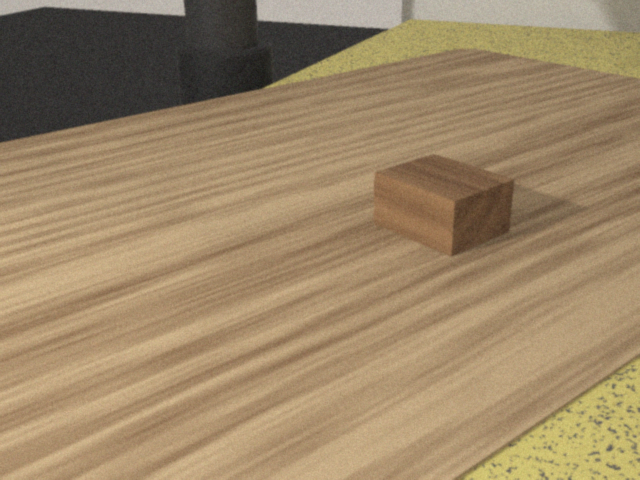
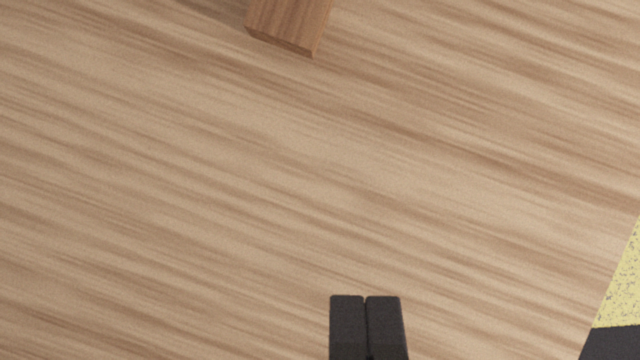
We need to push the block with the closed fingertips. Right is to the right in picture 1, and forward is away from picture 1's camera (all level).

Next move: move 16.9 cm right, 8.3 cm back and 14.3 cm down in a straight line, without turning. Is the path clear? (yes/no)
yes
